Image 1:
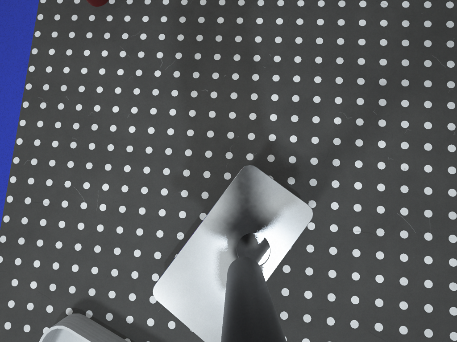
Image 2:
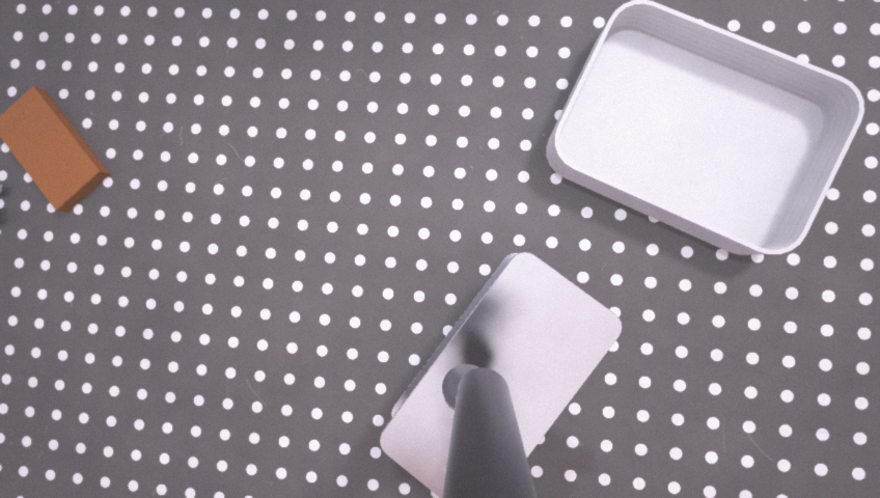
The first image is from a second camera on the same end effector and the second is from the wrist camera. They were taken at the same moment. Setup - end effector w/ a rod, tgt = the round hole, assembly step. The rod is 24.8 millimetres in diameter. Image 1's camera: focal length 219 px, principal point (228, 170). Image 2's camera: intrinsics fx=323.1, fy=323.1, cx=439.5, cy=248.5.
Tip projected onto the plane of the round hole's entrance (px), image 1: (244, 261)
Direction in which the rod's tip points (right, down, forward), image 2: [0.11, 0.03, 0.99]
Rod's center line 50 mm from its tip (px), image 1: (249, 314)

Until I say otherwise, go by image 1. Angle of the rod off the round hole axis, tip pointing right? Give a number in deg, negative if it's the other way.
-2
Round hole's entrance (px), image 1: (253, 250)
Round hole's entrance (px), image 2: (466, 389)

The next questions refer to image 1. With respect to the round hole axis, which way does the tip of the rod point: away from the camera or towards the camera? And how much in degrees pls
0 deg
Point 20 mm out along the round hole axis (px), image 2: (467, 405)
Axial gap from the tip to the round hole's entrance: 29.7 mm

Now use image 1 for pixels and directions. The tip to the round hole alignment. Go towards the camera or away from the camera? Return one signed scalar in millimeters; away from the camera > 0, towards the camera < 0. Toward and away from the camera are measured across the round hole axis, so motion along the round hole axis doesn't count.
-9.1
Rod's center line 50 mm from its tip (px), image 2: (486, 459)
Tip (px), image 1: (244, 275)
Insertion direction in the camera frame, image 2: [0.07, 0.03, 1.00]
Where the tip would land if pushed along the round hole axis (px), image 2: (479, 372)
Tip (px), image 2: (483, 394)
